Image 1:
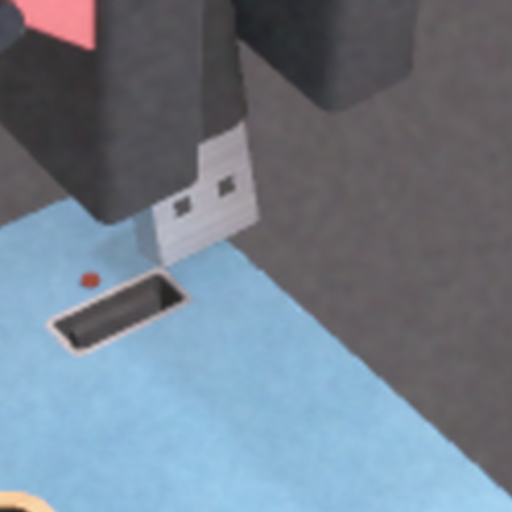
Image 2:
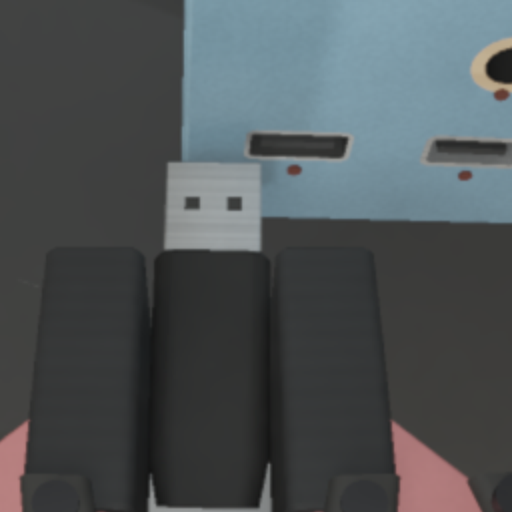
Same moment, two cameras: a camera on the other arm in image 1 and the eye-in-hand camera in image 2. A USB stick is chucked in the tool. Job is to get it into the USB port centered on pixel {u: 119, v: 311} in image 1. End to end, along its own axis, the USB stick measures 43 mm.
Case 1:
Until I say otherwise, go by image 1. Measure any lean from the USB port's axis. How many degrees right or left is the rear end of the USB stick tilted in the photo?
6° left.
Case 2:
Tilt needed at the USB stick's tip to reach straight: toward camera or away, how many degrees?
Away, 10°
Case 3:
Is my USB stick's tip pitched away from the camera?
No.
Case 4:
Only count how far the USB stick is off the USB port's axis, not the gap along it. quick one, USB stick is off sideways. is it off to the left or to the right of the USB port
to the right
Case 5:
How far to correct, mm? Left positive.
8.3 mm
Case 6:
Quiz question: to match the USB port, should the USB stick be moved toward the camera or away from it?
Toward it
